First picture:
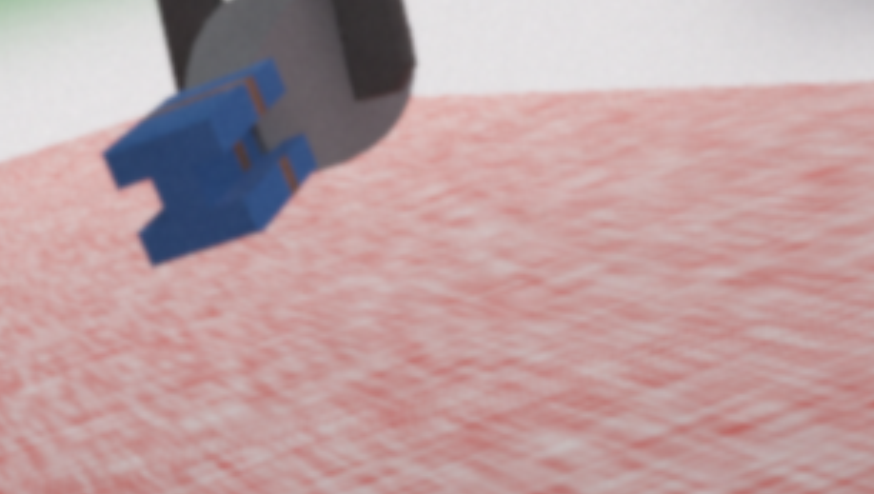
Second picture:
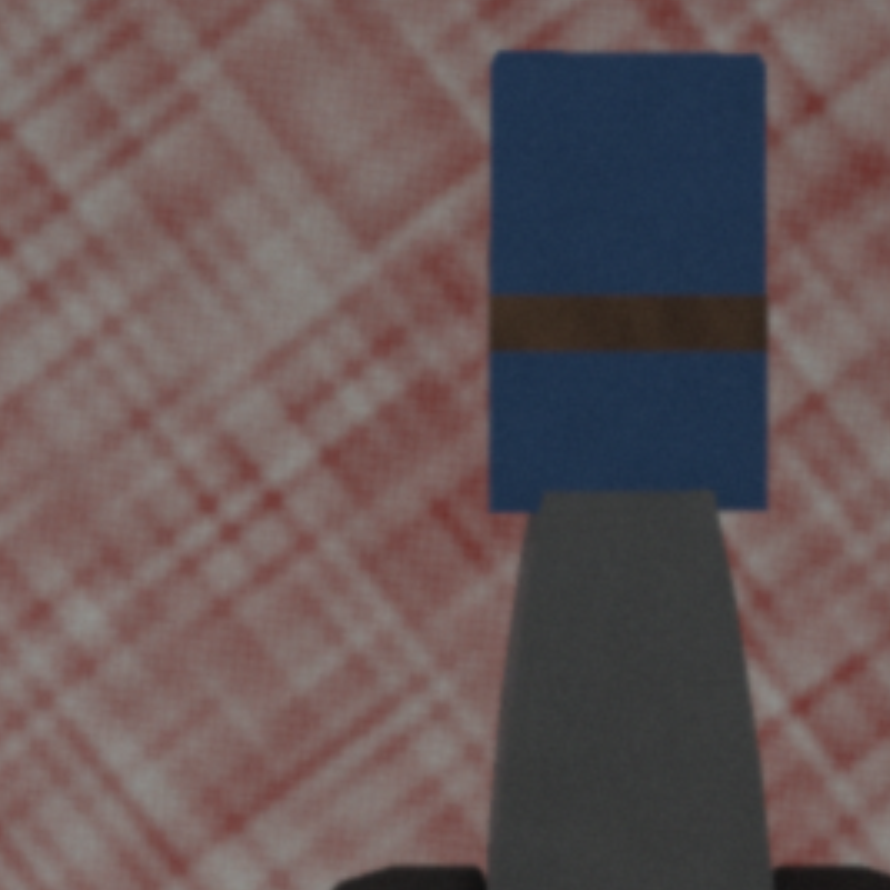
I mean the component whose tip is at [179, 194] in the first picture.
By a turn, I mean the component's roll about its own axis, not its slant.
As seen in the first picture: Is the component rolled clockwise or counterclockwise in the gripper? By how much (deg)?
counterclockwise, 5°
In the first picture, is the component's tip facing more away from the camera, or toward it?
toward
